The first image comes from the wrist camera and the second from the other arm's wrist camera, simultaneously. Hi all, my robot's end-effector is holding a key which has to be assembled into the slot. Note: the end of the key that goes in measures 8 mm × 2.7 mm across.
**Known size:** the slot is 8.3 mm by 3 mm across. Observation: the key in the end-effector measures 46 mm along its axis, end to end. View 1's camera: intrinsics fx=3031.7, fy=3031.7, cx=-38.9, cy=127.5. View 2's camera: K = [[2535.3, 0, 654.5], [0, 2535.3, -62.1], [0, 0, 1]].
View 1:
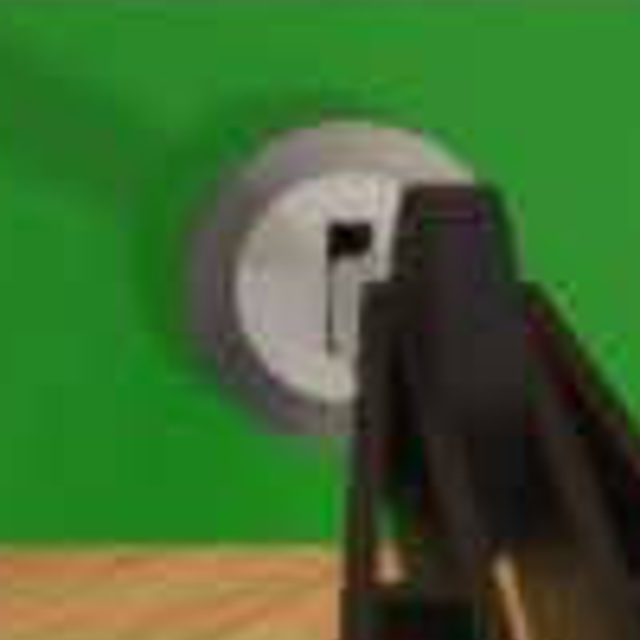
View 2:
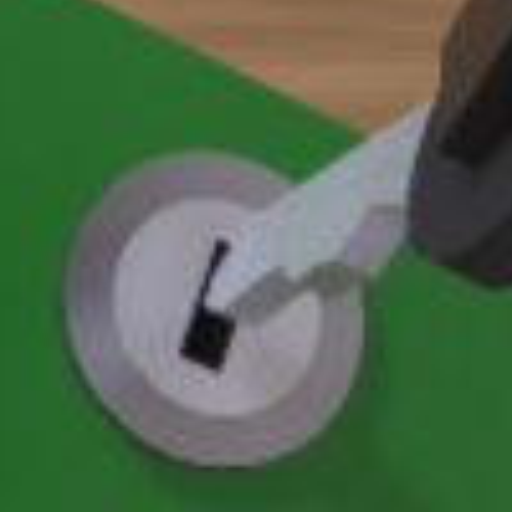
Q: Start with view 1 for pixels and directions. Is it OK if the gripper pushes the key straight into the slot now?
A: Yes. It's lined up and straight, so guide it straight in.

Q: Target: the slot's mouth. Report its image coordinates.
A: (349, 287)

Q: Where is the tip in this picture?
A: (352, 291)

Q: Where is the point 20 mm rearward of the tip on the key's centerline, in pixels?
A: (400, 330)

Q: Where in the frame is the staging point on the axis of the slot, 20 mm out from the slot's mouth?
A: (396, 326)

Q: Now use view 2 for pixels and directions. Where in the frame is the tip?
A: (228, 298)

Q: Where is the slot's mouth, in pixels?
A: (218, 305)

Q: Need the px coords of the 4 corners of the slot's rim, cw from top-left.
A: (217, 238), (258, 257), (220, 374), (177, 355)

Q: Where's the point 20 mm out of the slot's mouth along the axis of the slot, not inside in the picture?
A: (367, 212)

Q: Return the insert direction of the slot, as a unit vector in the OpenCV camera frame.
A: [-0.55, 0.37, 0.75]

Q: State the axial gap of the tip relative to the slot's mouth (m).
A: 0.001

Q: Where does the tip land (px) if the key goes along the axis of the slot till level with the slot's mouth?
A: (219, 304)

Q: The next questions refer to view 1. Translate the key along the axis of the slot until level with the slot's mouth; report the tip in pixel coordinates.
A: (350, 289)
